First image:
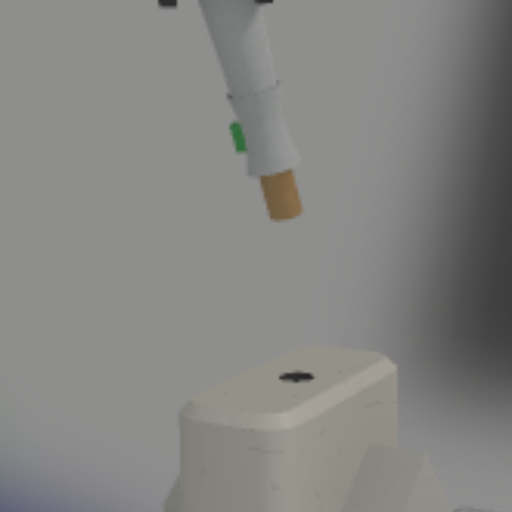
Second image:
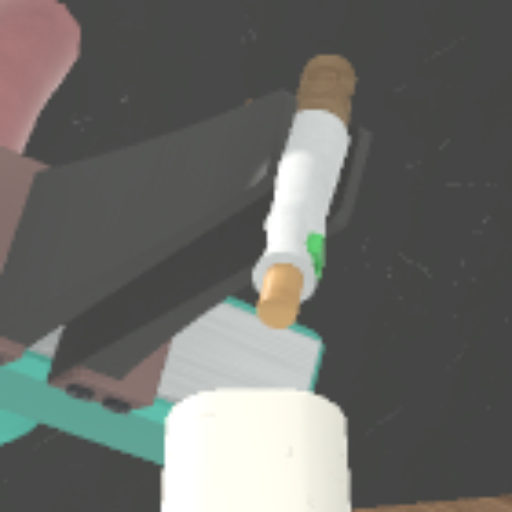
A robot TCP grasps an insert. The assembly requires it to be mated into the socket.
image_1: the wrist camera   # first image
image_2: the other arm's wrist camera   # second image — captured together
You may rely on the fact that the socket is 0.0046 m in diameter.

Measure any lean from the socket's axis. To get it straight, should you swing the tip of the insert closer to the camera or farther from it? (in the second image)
farther
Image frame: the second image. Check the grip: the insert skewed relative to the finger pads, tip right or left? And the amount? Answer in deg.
Left, 13°
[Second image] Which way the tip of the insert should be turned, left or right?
It should be turned to the right.
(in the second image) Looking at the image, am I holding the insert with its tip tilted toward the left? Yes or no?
Yes
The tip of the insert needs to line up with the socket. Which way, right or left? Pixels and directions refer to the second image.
Left
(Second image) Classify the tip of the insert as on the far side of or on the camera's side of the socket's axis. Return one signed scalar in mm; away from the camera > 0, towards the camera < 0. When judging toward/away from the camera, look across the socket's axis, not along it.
-2.9
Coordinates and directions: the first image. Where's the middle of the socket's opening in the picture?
(296,376)
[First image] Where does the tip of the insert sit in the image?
(286,215)
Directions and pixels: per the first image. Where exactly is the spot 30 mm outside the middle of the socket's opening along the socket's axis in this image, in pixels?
(293,145)
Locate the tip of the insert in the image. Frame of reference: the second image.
(276,313)
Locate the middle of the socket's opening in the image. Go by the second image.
(251,488)
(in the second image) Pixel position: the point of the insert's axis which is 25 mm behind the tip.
(303,194)
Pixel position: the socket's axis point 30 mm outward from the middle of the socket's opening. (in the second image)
(251,267)
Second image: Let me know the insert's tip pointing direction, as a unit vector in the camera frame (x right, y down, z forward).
[-0.14, 0.60, -0.79]
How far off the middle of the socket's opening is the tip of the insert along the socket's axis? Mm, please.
20.5 mm
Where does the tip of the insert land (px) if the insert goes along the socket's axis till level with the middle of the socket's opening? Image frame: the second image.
(278,472)
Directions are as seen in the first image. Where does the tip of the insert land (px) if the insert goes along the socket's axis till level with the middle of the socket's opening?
(289,369)
